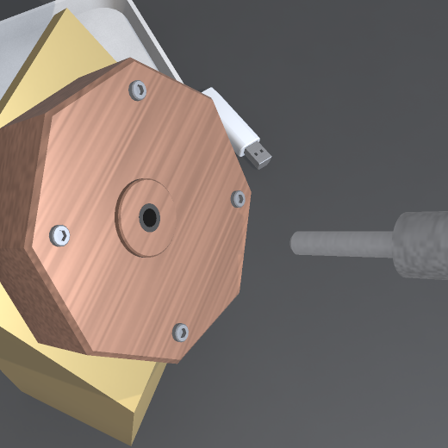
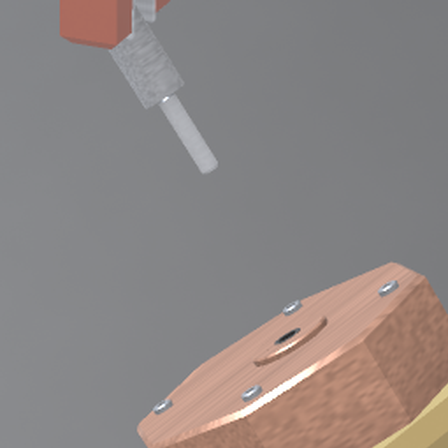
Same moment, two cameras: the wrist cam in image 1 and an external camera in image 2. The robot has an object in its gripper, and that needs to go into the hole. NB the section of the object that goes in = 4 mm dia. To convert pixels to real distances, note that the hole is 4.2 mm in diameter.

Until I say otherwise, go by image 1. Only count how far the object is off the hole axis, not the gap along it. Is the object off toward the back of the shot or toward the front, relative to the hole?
Toward the front

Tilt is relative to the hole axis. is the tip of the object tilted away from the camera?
no

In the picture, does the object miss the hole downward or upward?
It misses downward in the picture.
